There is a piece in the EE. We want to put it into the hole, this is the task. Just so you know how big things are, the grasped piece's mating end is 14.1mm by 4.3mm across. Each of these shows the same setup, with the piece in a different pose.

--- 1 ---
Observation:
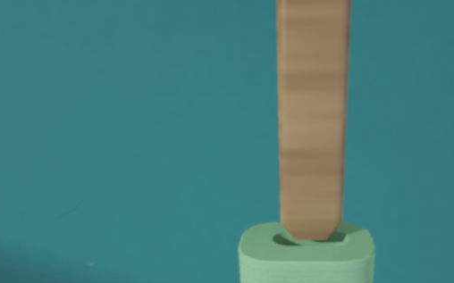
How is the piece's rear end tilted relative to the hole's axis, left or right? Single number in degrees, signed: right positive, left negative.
0.0
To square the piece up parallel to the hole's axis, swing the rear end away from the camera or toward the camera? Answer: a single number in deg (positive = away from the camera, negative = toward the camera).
0.0
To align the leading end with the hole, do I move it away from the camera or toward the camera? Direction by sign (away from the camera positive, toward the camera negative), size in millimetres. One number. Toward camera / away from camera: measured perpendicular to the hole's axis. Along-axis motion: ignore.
0
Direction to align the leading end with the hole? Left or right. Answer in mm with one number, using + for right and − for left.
0
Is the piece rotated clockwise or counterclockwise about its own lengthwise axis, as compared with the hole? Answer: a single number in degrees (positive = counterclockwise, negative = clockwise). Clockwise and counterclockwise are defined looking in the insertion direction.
0.0
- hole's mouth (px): (311, 238)
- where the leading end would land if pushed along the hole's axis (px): (311, 238)

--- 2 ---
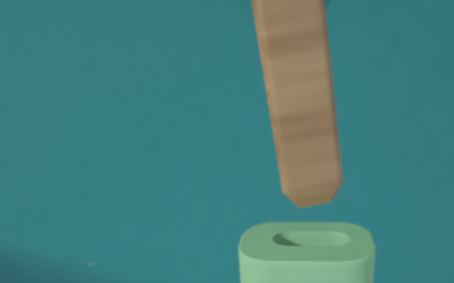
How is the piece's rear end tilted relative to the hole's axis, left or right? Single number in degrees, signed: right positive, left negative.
-7.8
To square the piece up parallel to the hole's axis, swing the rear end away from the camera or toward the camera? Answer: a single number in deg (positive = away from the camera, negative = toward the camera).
1.2
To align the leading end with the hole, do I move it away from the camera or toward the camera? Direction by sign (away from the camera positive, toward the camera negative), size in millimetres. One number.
-4
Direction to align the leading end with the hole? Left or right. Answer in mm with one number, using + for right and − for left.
-1
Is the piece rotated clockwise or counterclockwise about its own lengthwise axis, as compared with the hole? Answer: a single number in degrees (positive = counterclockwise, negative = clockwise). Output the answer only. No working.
9.9
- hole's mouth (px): (311, 238)
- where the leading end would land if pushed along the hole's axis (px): (314, 232)

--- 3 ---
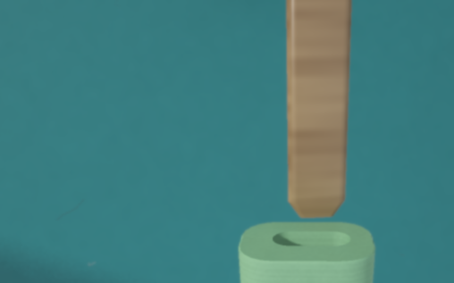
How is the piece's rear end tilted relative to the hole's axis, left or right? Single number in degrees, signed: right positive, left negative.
-0.1
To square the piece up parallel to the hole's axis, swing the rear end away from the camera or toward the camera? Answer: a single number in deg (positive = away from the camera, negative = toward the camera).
-5.1
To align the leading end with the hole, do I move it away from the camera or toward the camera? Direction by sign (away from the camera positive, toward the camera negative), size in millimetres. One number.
-10
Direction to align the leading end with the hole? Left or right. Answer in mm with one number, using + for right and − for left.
-1
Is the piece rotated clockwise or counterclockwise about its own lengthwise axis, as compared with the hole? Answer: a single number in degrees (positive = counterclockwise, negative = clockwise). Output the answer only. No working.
9.2
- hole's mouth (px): (311, 238)
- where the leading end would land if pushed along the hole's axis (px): (316, 222)

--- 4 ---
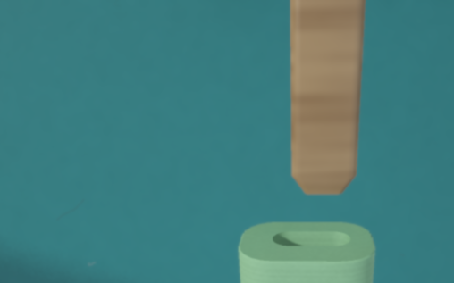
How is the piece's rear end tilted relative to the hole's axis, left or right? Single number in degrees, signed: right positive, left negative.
0.0
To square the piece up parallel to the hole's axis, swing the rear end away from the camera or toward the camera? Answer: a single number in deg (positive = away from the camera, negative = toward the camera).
0.0
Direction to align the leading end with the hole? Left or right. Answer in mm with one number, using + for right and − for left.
-3
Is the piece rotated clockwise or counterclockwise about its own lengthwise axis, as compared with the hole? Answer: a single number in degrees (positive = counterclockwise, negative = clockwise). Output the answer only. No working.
1.4
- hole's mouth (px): (311, 238)
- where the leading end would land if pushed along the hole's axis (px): (322, 238)

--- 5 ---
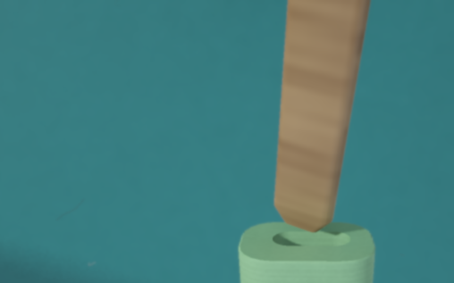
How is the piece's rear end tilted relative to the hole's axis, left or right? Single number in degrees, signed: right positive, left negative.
5.5
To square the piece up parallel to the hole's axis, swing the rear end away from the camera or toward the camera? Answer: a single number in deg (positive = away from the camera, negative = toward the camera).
16.6
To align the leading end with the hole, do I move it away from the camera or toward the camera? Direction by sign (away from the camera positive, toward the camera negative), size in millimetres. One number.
0
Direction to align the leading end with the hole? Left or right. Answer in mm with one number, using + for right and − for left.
2
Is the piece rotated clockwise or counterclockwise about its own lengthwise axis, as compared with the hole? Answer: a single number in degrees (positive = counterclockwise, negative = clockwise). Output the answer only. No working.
-22.9
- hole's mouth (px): (311, 238)
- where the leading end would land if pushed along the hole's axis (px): (301, 238)

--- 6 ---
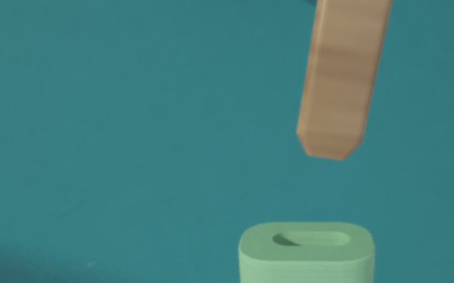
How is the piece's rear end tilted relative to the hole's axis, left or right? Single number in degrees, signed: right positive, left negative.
9.4
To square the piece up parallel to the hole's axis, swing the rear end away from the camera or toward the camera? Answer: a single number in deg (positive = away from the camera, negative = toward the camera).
-3.6
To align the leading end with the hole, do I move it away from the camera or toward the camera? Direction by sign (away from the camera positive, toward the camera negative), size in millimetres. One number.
1
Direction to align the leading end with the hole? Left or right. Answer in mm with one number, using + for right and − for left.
-3
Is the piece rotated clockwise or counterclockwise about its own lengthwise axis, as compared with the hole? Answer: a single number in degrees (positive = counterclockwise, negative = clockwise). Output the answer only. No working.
8.0
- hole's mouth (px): (311, 238)
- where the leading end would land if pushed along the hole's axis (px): (324, 240)

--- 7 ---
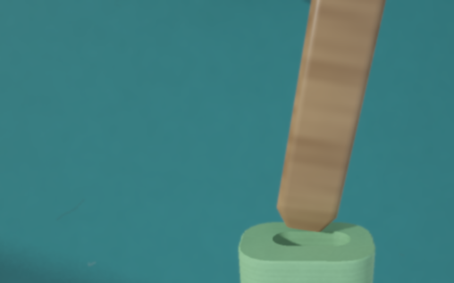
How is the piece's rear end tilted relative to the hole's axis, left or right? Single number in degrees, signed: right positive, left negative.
10.2
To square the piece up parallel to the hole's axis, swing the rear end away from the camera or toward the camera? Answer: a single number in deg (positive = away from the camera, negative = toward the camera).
-1.0
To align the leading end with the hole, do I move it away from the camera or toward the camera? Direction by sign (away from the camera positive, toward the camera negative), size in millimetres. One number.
-2
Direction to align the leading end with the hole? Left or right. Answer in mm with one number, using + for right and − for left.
2
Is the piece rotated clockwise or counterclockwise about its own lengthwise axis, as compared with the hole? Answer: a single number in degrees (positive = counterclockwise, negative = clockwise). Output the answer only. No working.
2.6
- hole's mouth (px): (311, 238)
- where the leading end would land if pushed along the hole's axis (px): (303, 235)
